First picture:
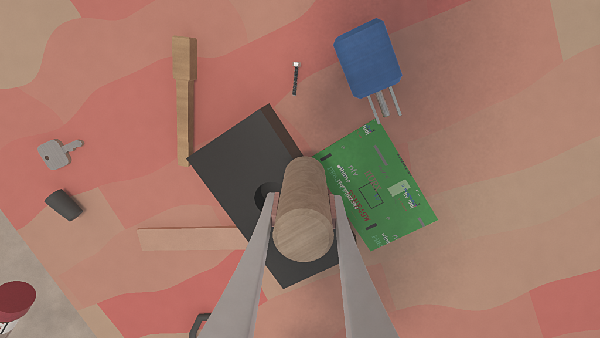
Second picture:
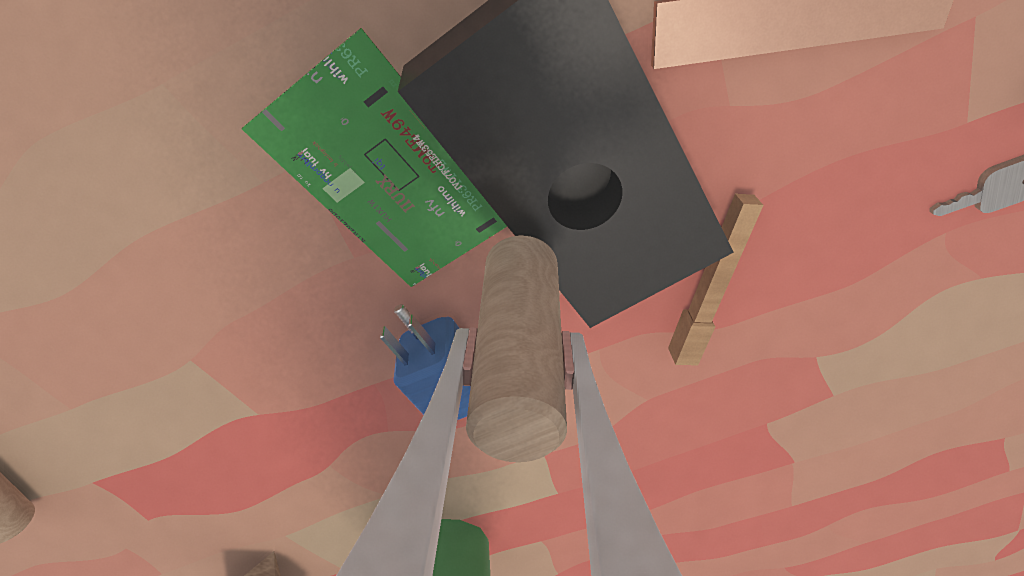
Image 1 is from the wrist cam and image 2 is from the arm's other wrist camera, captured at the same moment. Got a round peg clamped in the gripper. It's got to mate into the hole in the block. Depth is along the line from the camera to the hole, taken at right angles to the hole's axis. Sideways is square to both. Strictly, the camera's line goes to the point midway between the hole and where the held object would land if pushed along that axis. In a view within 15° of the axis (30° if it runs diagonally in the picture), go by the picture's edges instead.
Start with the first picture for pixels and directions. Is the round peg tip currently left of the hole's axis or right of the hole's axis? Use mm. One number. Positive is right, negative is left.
+11.8
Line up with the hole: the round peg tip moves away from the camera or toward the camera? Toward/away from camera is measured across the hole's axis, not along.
Away
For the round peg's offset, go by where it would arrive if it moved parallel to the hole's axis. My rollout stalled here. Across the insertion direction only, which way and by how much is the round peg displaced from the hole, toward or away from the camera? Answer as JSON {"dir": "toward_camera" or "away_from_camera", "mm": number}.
{"dir": "toward_camera", "mm": 28.1}
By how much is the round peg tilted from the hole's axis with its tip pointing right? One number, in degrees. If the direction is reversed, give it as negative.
-6
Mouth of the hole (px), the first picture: (272, 199)
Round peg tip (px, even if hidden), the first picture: (304, 174)
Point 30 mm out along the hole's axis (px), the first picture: (261, 221)
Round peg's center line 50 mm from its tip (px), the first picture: (303, 212)
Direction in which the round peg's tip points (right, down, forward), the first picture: [0.02, -0.33, 0.94]
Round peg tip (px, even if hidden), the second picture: (521, 262)
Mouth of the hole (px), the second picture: (585, 197)
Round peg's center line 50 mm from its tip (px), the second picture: (518, 367)
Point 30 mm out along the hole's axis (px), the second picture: (604, 248)
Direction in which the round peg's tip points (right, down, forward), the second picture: [0.03, -0.61, 0.79]
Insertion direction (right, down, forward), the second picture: [-0.09, -0.62, 0.78]
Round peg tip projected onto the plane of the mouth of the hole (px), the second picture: (520, 253)
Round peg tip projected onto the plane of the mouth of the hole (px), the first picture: (306, 171)
